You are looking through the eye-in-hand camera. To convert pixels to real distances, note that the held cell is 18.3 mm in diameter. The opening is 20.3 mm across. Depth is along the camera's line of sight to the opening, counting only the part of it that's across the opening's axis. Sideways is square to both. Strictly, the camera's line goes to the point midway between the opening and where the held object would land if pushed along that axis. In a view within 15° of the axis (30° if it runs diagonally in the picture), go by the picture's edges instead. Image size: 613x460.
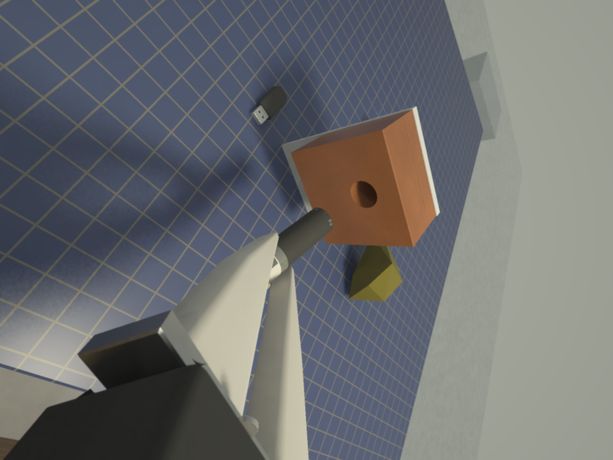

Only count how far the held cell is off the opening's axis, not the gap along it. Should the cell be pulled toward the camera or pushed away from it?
pulled
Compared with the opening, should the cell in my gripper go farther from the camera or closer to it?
It should go closer to the camera.
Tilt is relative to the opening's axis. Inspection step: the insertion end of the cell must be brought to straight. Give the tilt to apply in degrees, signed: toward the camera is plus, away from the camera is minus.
-2°
